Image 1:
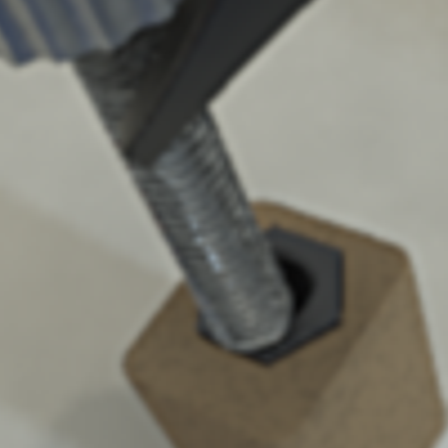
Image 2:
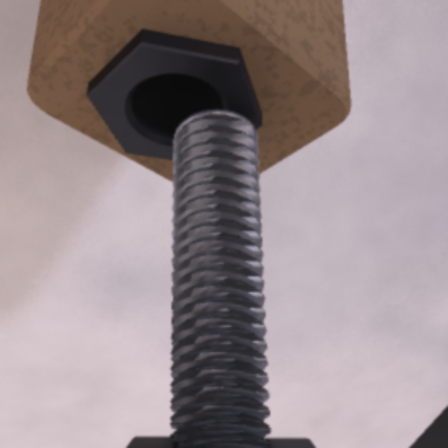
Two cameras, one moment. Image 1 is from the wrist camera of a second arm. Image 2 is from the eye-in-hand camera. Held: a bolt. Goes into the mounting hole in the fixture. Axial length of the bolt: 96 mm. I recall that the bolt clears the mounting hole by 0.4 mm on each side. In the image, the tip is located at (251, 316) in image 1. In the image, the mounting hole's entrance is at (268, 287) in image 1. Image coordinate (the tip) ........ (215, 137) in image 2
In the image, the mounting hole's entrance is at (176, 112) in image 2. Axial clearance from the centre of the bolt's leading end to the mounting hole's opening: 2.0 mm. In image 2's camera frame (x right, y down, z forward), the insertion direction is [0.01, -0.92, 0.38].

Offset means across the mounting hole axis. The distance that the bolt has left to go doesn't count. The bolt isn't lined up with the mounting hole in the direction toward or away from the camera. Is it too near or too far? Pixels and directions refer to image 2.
Too far

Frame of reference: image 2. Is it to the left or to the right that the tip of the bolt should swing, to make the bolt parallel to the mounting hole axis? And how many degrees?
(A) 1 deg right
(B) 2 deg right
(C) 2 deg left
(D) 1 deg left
B

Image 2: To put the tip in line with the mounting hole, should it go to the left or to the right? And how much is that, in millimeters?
Left, 7.3 mm
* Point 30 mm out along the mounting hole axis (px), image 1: (224, 183)
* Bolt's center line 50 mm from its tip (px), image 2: (219, 393)
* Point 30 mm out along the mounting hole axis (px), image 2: (170, 257)
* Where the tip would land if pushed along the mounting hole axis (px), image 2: (215, 128)
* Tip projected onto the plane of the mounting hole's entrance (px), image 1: (254, 322)
